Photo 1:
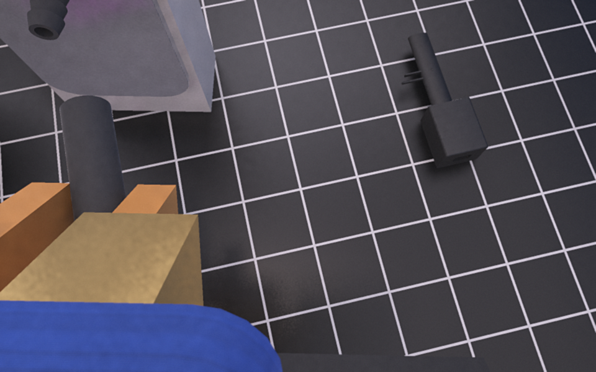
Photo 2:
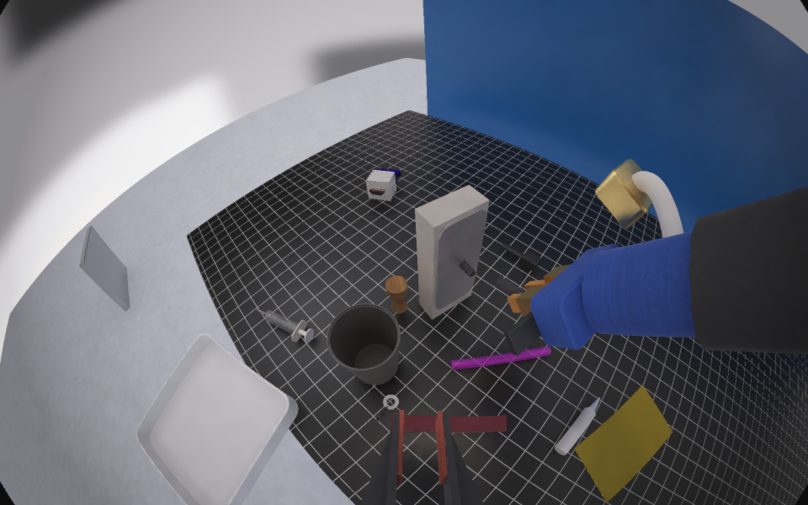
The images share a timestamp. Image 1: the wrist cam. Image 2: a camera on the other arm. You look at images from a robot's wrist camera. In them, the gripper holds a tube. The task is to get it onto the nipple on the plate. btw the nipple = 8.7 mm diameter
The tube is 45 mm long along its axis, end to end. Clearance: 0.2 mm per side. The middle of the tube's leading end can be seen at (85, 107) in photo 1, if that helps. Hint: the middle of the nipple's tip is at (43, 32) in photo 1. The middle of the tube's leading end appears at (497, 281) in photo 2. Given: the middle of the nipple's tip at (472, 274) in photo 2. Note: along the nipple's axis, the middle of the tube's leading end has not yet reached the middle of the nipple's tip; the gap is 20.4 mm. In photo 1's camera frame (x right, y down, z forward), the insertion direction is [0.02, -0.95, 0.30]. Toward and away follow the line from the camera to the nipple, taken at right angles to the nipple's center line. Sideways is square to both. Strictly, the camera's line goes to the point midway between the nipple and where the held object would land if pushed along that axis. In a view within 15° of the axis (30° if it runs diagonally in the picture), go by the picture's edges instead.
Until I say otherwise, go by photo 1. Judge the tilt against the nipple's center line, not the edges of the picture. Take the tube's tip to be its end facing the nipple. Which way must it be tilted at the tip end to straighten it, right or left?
right

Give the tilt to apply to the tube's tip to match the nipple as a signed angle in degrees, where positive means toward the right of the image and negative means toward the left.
+14°

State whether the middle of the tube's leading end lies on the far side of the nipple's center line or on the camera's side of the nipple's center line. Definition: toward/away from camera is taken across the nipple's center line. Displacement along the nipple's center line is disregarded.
camera's side

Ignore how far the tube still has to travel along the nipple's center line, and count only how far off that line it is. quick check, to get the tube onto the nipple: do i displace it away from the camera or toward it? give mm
away from the camera, 6.6 mm

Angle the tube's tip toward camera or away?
toward

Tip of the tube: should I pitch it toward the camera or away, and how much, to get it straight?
Toward, 9°

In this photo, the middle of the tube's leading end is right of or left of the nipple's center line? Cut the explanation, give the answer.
right

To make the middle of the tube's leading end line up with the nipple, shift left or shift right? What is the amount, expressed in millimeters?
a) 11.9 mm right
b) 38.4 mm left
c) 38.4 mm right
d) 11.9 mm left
d
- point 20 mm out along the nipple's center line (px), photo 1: (29, 104)
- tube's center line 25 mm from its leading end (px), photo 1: (100, 205)
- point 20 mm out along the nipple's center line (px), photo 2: (486, 288)
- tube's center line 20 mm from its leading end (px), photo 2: (515, 292)
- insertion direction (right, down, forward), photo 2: [-0.53, -0.61, 0.59]
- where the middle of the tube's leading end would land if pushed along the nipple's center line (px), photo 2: (483, 267)
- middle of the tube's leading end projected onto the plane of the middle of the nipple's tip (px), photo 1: (97, 33)

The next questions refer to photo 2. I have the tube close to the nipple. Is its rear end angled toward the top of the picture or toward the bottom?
Top

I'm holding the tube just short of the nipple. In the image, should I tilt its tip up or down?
Up
